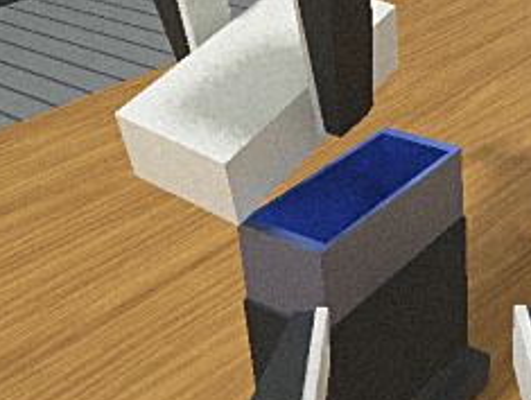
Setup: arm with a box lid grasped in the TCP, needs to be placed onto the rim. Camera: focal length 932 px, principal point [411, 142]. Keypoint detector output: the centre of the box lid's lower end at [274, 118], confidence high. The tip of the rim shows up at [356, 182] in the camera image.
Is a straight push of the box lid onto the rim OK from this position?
No. Tilt the box lid's top 2 degrees right and 16 degrees away from the camera, pivoting on its leading end. Move the box lid 16 mm right and 11 mm toward the camera. Then push it straight on.

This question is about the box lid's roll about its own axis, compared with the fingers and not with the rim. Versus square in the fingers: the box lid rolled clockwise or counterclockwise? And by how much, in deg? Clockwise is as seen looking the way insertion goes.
1 degree clockwise

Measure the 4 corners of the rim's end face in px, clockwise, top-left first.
[236, 222], [385, 126], [462, 147], [320, 253]

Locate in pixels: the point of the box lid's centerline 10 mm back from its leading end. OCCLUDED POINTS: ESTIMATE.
[268, 82]

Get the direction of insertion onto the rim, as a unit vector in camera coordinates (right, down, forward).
[0.04, 0.89, 0.45]

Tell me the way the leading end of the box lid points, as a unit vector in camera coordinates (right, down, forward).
[0.03, 0.73, 0.68]

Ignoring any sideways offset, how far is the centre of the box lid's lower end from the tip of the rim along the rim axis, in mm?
11 mm

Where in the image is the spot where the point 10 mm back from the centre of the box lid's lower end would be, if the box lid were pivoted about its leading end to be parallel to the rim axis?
[269, 75]

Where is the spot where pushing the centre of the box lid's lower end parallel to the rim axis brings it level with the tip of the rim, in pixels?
[279, 164]

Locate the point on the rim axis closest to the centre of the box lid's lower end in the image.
[353, 134]
